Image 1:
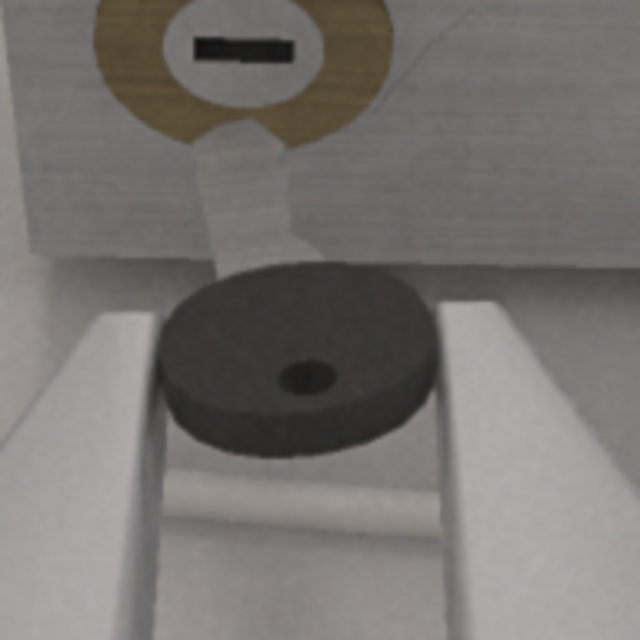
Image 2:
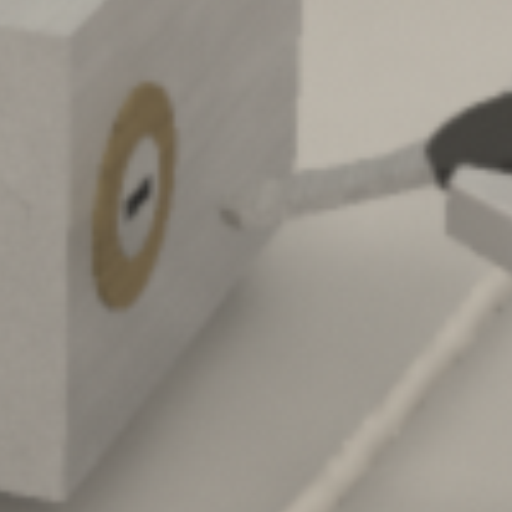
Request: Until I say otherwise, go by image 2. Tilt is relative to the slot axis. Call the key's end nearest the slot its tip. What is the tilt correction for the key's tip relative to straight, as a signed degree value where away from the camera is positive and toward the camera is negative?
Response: -2°
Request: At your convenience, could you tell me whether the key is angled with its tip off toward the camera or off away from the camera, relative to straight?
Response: Away
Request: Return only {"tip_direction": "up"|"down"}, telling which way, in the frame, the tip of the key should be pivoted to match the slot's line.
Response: {"tip_direction": "up"}
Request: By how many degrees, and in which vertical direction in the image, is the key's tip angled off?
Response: 22° down
